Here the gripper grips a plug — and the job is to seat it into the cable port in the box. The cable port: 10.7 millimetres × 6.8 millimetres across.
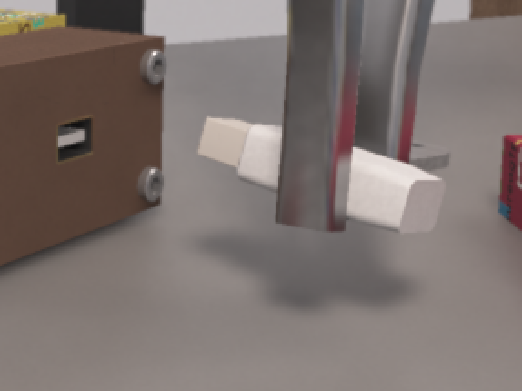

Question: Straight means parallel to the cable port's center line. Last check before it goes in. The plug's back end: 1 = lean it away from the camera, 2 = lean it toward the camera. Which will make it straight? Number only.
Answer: 1

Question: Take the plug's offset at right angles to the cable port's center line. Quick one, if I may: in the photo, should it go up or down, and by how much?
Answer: Down, 4.5 mm

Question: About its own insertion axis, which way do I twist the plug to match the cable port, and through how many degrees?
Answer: Counterclockwise, through 10 degrees.

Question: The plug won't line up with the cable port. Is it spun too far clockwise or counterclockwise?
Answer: It's spun 10° too far clockwise.

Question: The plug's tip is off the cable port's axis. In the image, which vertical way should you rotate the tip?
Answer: Down

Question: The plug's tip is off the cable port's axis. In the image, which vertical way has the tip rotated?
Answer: Up
